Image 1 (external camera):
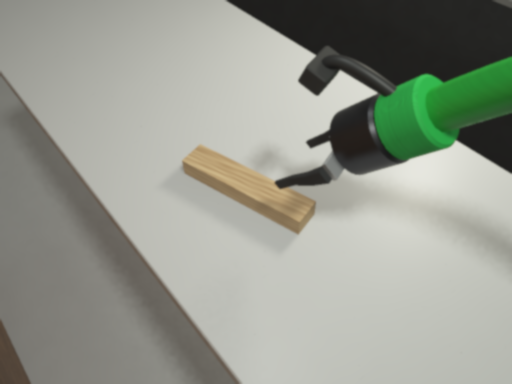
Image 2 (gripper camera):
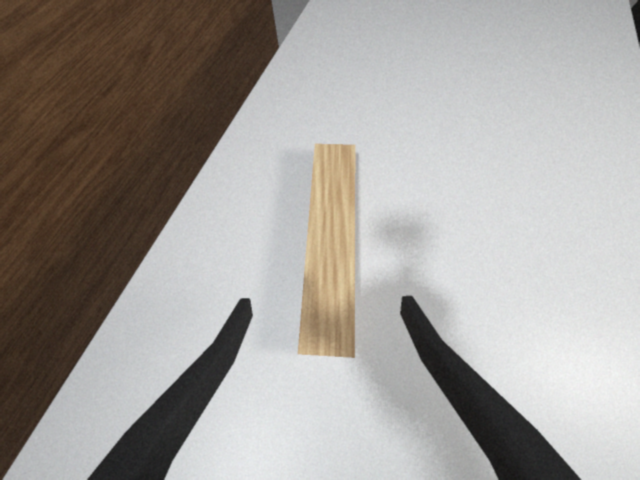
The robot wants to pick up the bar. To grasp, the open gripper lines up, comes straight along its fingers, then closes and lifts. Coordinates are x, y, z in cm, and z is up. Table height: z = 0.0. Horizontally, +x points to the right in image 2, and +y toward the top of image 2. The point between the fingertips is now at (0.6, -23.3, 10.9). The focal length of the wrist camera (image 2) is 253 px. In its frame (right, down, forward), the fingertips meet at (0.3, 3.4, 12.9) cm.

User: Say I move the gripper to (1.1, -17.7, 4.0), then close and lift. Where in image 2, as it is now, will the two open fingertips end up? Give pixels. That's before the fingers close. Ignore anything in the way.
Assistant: (286, 251) and (376, 250)

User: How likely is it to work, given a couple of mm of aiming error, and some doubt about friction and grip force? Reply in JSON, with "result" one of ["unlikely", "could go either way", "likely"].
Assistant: {"result": "unlikely"}

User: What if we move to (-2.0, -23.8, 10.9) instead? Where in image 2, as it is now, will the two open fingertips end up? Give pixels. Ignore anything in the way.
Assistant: (200, 318) and (350, 316)

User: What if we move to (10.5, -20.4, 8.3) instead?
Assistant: (420, 267) and (540, 265)

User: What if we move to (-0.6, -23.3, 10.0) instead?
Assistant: (234, 310) and (374, 308)

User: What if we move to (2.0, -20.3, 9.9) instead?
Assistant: (285, 258) and (413, 256)

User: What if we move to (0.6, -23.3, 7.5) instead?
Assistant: (266, 315) and (386, 313)

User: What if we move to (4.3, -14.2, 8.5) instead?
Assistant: (323, 186) and (427, 184)

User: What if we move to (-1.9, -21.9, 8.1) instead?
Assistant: (226, 292) and (345, 290)

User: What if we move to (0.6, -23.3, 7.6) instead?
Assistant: (266, 315) and (386, 313)
